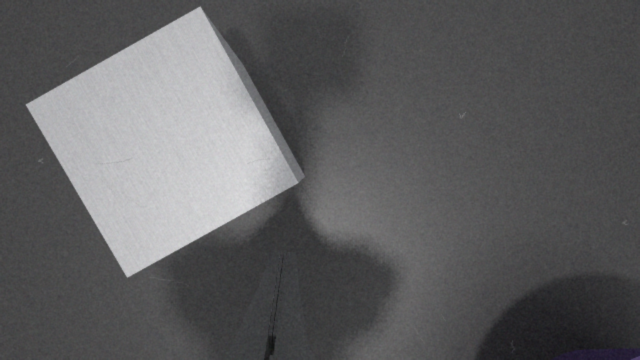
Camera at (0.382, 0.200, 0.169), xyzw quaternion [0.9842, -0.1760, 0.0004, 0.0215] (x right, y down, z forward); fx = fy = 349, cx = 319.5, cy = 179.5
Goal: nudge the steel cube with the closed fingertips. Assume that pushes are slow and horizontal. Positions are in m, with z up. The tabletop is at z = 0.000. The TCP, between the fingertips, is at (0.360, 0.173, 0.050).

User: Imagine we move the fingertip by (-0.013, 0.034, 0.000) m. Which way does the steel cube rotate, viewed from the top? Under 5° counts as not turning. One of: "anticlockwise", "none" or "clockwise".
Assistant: none
